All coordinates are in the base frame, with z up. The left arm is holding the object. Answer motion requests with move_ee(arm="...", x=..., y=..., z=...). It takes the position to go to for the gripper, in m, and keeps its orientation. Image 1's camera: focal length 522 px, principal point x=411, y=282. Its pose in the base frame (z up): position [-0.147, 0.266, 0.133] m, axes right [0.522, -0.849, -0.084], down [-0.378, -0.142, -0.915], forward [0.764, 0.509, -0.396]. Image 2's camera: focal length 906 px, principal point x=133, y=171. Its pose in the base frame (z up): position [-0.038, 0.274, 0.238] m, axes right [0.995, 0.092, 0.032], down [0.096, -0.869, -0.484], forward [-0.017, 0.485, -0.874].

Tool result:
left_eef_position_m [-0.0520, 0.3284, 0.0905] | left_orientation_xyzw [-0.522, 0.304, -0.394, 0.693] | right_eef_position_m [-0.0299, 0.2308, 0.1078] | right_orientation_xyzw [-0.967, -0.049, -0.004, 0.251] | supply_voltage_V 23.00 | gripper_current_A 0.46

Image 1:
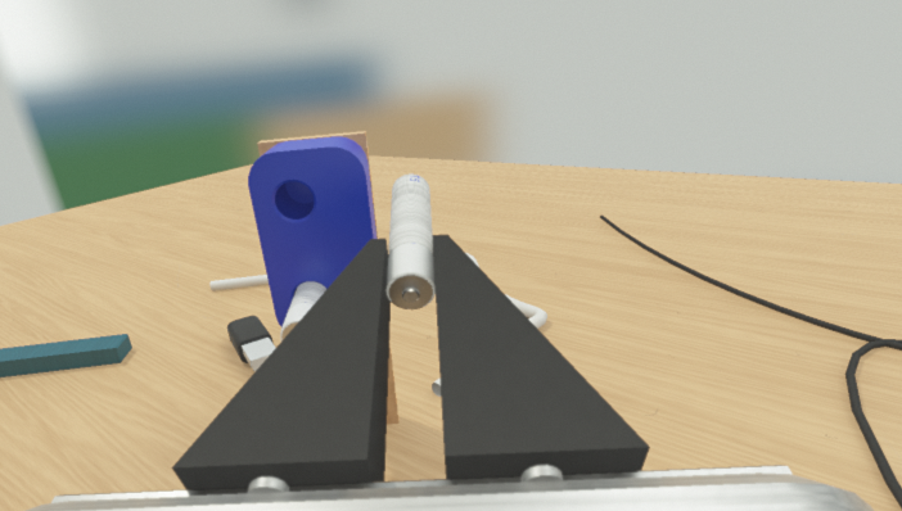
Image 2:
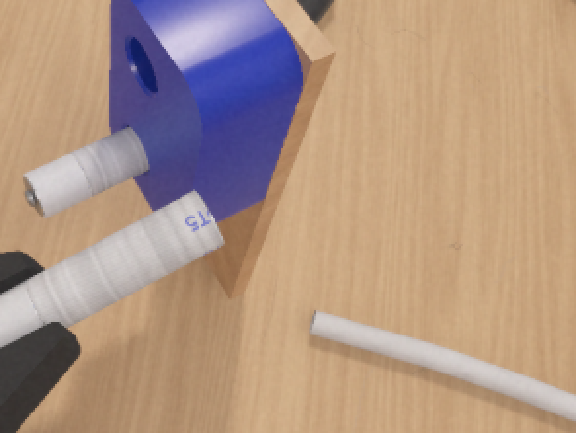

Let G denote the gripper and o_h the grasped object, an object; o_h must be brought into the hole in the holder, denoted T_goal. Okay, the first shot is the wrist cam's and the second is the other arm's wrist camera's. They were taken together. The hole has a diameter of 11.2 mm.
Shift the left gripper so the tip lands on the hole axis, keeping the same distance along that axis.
move_ee(arm="left", x=-0.0709, y=0.3561, z=0.0893)

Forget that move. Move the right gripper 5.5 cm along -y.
move_ee(arm="right", x=-0.0299, y=0.1758, z=0.1078)
